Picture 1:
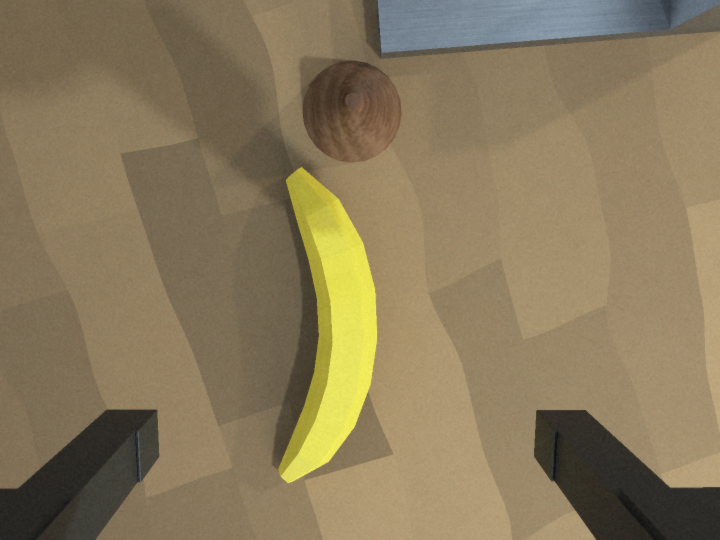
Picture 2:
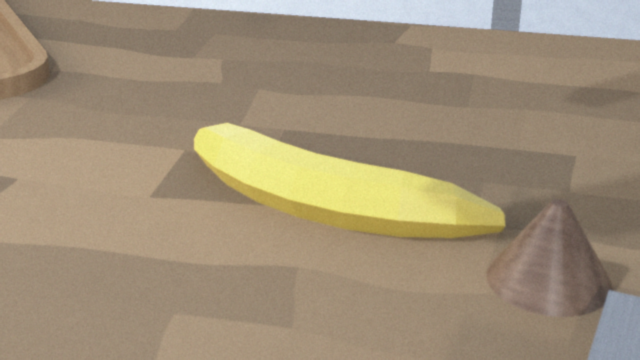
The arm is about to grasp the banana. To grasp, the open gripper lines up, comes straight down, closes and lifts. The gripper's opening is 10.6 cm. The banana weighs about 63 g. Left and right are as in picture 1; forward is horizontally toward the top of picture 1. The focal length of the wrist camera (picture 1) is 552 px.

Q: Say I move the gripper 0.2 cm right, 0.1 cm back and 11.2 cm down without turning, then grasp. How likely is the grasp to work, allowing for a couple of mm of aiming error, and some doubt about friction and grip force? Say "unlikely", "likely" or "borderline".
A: borderline

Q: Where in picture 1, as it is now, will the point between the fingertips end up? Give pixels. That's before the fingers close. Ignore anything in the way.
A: (352, 335)

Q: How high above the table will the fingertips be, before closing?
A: 1.7 cm

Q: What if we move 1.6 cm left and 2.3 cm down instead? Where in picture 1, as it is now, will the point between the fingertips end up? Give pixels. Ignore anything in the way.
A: (299, 403)

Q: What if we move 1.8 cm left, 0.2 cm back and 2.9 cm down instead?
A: (294, 403)

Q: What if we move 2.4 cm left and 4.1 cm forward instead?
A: (259, 288)

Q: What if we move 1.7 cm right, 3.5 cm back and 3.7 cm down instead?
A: (396, 481)

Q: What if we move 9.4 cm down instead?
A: (348, 343)

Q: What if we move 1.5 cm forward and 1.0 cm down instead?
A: (347, 369)

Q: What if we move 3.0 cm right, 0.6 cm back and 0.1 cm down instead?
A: (454, 449)

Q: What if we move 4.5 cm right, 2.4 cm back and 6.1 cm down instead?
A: (461, 424)
